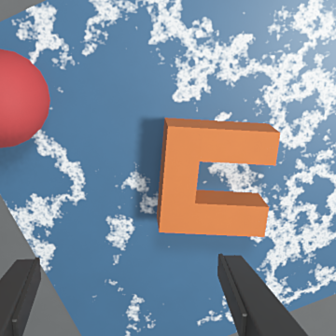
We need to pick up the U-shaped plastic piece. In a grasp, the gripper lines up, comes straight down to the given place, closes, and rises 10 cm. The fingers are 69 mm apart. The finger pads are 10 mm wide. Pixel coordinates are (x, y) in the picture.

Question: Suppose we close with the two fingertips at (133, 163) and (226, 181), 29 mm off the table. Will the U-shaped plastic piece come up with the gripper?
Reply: No
